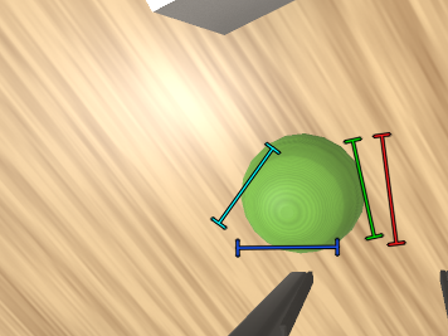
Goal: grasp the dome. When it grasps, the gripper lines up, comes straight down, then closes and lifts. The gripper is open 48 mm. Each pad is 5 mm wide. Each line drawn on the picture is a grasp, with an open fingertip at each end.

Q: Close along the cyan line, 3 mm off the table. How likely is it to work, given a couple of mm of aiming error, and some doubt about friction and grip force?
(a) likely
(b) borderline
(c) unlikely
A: c
